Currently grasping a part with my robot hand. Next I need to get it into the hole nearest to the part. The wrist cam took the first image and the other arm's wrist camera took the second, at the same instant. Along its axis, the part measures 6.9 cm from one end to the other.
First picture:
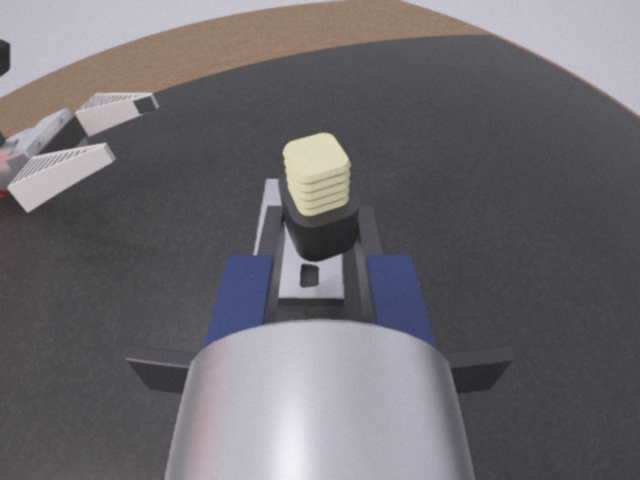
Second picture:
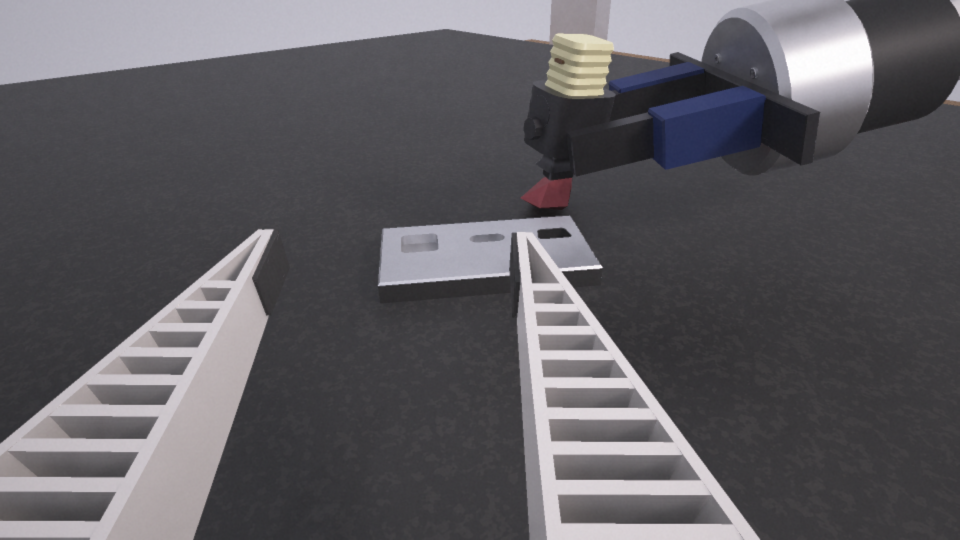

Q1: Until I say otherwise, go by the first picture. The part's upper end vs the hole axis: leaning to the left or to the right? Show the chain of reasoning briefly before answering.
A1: Leading end at (320, 246)
50 mm back along its center line: (317, 184)
If it were straight, that would be at (322, 175)
The difference has a component of 5.2 px to the left
At about 2.24 px/mm, that's 5.2 / 2.24 = 2.3 mm
Its upper end leans asin(2.3 / 50) = 3° that way, so its leading end points to the right
=> Left
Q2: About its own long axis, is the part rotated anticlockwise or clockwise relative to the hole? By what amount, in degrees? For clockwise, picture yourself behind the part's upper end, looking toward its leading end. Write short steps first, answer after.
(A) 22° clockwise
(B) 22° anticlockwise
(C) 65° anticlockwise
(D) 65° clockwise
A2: Across its leading end, its midline runs from (313, 248) to (327, 243)
Matched to the hole, that would run from (312, 246) to (328, 246)
So it's rolled about 22° anticlockwise
=> B
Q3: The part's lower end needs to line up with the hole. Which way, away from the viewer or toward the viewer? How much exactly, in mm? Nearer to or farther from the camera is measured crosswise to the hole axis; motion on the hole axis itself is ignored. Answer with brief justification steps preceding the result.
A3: The first picture: leading end at (320, 246), hole at (309, 275)
The second picture: leading end at (556, 175), hole at (553, 233)
Let g be the gap along the axis, d the offset away from the first picture's camera, and s the offset to the right in the first picture
s ≈ 6.3 mm
In the first picture it looks 16.1 mm out along the axis: 0.57 g + 0.82 d - 0.02 s = 16.1
In the second picture it looks 30.7 mm out along the axis: 0.89 g - 0.12 d + 0.44 s = 30.7
Solving: g = 31.1 mm, d = -1.9 mm
=> Away, 1.9 mm
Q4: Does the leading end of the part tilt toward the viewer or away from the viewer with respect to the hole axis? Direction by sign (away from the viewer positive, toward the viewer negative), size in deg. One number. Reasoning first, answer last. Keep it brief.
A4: If it were straight, the part would be seen about 39° from end-on
It's seen about 33° from end-on
Its upper end leans 39 - 33 = 6° toward the viewer, so its leading end points away from the viewer
=> 6
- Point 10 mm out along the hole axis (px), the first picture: (309, 266)
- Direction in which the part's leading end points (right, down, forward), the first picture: [0.03, 0.57, 0.82]
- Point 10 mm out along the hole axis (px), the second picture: (554, 216)
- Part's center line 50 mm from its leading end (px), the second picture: (575, 80)
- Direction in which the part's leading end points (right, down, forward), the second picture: [-0.11, 0.83, 0.54]
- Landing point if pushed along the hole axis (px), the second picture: (553, 227)
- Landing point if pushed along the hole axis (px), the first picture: (319, 277)
